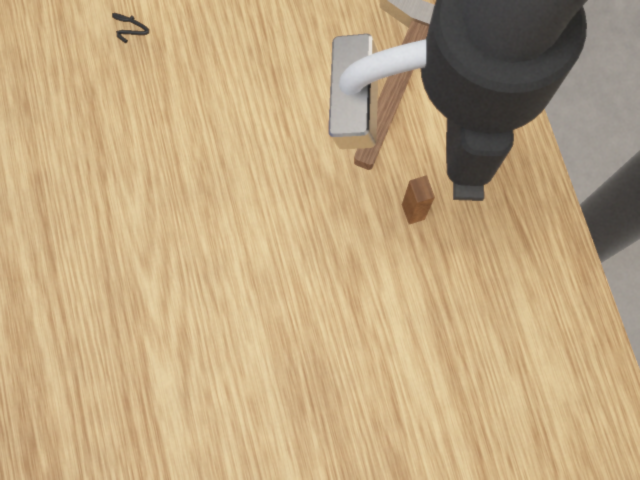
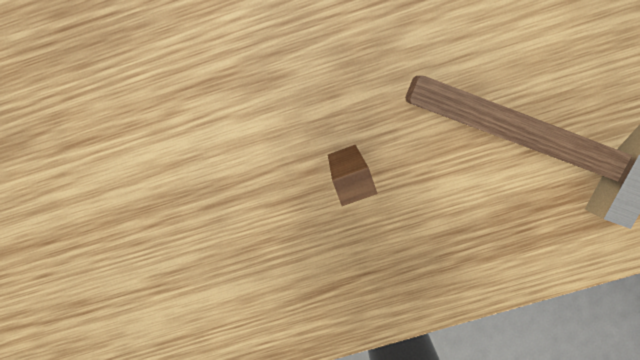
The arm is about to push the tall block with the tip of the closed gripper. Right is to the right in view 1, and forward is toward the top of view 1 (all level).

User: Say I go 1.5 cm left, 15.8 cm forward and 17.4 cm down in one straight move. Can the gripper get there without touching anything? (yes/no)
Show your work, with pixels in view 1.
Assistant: Path of the gripper's tip: (451, 154) to (400, 63)
Height above the table: 22.8 cm to 5.4 cm
Nothing is in the way.
Answer: yes
